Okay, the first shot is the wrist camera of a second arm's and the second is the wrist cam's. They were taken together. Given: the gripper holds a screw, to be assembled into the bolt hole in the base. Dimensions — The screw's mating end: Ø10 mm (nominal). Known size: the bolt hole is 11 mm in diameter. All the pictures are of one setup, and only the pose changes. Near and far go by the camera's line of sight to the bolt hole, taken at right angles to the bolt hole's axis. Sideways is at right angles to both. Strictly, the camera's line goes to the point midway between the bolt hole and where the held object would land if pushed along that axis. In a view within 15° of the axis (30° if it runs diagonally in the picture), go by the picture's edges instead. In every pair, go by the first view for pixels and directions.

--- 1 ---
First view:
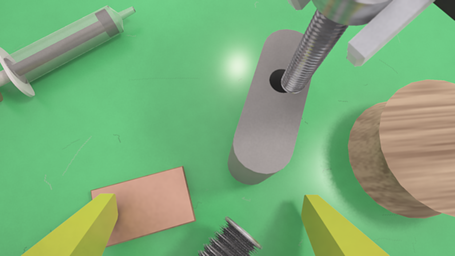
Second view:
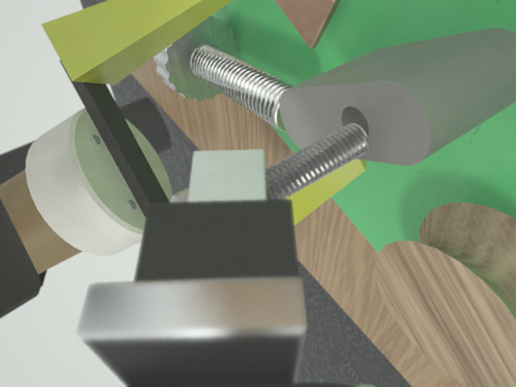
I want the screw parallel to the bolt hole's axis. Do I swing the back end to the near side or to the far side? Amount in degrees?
0 degrees
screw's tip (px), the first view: (292, 83)
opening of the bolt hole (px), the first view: (282, 80)
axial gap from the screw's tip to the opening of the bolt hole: 0.1 mm

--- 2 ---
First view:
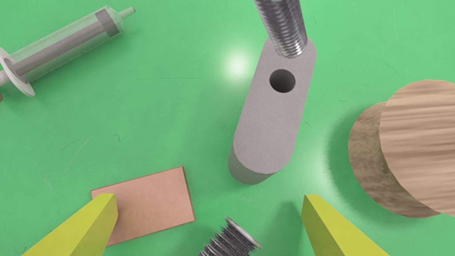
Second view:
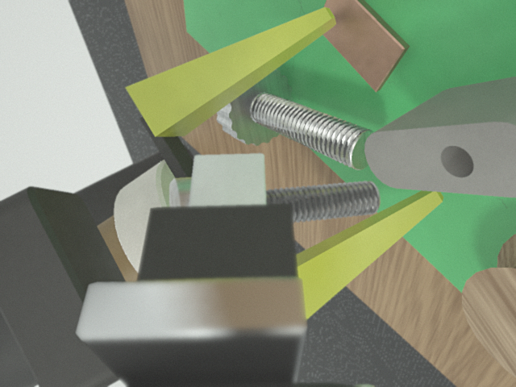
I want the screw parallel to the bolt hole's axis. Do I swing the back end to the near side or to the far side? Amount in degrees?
14 degrees to the far side
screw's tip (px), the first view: (290, 44)
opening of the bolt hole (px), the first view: (282, 80)
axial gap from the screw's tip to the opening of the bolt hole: 31.1 mm

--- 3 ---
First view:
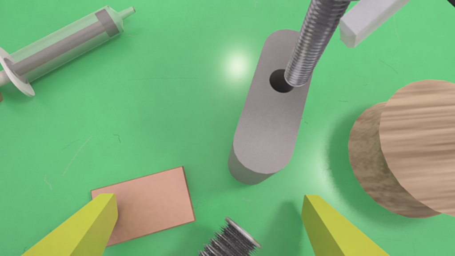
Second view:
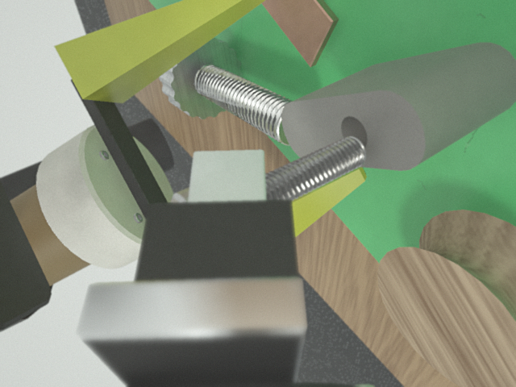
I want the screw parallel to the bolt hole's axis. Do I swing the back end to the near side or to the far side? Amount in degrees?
1 degree to the near side
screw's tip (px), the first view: (296, 76)
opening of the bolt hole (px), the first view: (282, 80)
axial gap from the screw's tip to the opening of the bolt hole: 2.9 mm

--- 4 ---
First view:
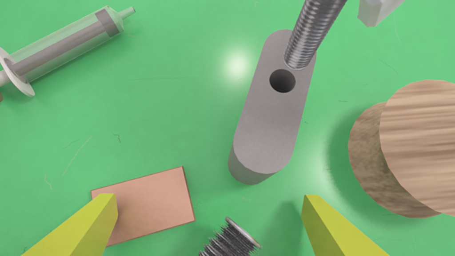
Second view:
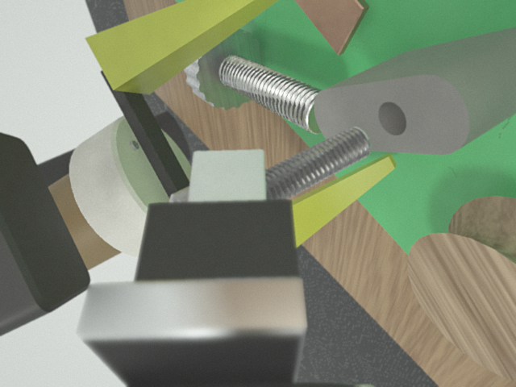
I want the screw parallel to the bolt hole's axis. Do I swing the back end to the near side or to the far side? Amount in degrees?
1 degree to the far side
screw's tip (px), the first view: (295, 59)
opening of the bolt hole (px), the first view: (282, 80)
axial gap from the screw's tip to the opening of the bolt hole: 15.1 mm

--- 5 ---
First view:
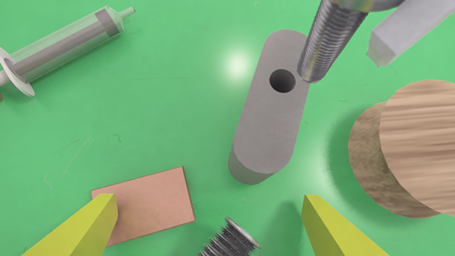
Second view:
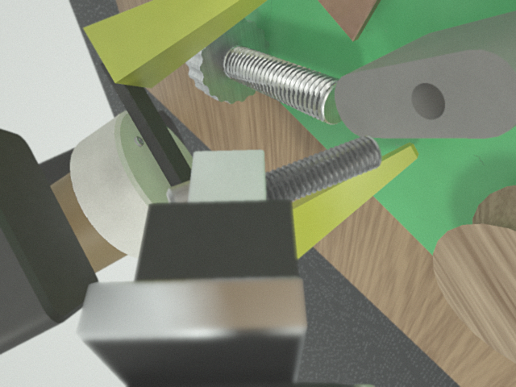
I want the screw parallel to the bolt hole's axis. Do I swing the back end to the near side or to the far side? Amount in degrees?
11 degrees to the far side
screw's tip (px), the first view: (310, 69)
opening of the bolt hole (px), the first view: (282, 80)
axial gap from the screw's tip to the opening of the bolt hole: 20.4 mm
